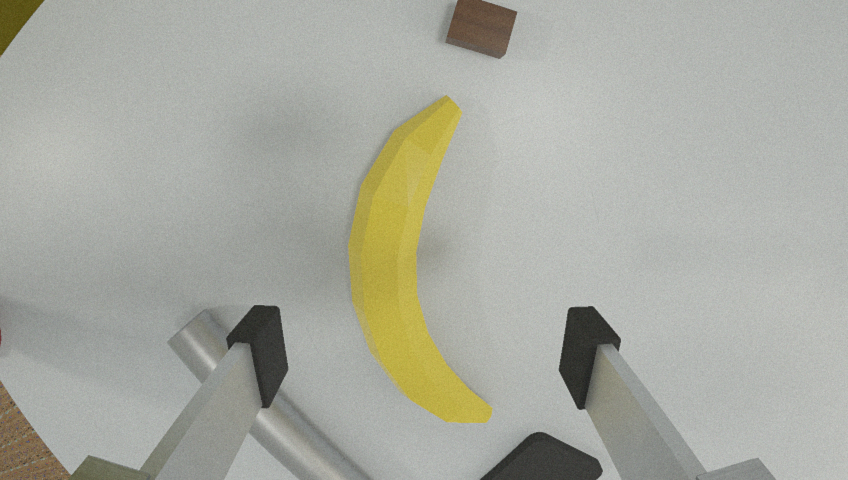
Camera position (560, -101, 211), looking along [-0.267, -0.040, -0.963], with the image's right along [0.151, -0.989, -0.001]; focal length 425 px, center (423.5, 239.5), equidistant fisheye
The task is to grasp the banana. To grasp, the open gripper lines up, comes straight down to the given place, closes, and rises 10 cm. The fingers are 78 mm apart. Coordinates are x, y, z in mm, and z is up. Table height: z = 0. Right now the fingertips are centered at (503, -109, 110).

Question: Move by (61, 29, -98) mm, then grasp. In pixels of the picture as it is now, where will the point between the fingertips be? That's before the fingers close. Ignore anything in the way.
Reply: (382, 108)

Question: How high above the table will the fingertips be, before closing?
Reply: 12 mm

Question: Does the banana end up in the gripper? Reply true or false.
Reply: false

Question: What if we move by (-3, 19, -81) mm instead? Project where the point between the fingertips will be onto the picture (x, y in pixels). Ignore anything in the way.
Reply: (380, 253)

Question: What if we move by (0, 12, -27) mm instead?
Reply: (386, 297)

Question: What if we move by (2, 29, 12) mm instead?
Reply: (308, 342)

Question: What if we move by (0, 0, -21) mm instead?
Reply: (423, 311)

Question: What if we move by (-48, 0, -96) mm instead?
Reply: (410, 331)
